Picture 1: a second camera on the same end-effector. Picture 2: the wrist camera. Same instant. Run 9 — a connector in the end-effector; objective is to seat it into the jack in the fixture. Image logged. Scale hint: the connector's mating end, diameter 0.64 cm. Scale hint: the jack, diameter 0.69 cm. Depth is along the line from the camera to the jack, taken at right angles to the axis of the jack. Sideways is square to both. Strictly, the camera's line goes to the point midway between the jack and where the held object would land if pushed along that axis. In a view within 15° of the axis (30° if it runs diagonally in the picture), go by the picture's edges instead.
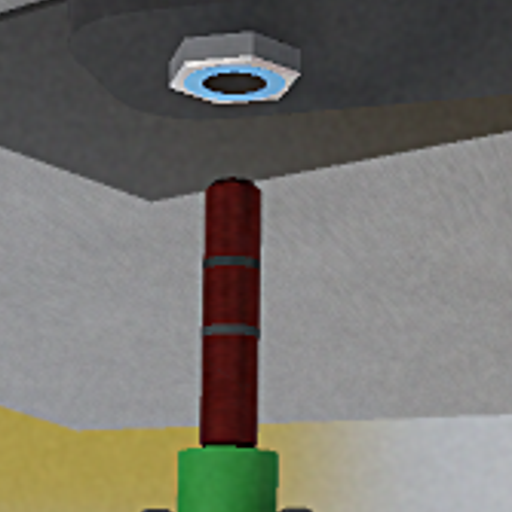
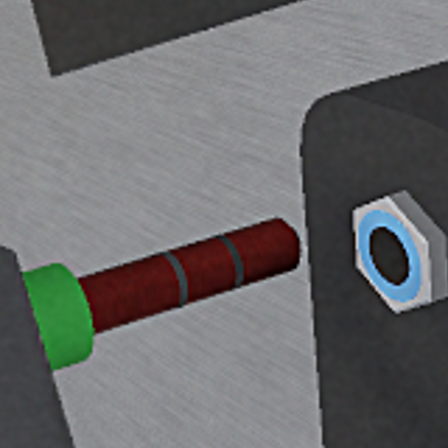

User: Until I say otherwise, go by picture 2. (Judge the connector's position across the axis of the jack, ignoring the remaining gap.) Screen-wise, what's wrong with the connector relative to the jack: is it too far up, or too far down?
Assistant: It's too far up on the screen.
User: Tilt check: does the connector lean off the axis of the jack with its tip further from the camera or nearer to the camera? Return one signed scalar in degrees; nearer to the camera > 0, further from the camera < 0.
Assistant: -1
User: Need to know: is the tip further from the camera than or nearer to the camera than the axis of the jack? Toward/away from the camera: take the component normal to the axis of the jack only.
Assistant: Further
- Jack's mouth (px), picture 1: [234, 83]
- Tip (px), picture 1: [233, 183]
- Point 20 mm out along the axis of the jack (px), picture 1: [233, 266]
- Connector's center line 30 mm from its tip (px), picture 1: [228, 453]
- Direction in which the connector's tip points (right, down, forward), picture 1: [0.02, -0.99, 0.14]
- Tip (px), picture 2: [289, 242]
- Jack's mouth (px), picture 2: [389, 255]
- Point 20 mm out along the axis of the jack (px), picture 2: [248, 304]
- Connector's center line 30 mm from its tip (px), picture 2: [68, 311]
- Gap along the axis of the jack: 0.89 cm
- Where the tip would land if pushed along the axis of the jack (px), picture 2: [349, 222]
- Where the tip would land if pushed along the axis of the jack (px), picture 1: [233, 105]
